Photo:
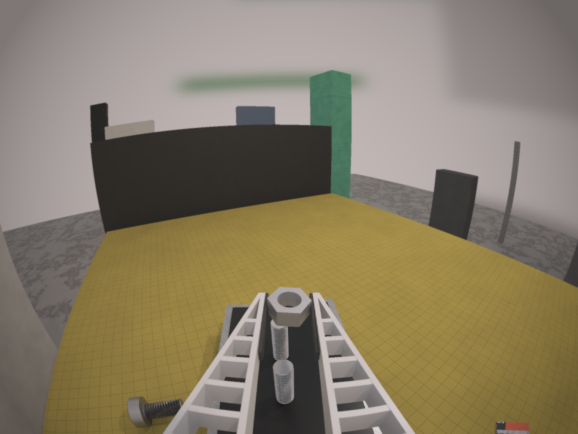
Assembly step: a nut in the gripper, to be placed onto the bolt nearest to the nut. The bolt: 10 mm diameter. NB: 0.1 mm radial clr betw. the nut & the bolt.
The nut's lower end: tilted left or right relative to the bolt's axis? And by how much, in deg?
3.3° left
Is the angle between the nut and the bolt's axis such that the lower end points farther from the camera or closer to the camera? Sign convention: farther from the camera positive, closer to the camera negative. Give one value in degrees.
+3.5
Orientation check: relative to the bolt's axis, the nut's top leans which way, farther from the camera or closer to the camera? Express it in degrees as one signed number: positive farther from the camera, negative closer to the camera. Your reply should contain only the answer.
-3.5
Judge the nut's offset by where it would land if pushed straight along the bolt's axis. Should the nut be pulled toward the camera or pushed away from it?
pulled
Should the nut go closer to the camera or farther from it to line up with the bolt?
Closer
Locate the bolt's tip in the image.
(283, 366)
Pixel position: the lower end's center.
(288, 313)
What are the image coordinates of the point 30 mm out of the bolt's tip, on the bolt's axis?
(280, 323)
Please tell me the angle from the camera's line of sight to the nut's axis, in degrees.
45.1
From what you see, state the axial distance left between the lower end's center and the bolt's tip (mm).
26.1
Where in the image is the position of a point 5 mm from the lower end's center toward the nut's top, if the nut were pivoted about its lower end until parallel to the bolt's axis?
(288, 304)
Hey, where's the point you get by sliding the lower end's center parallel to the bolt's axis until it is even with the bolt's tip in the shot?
(289, 350)
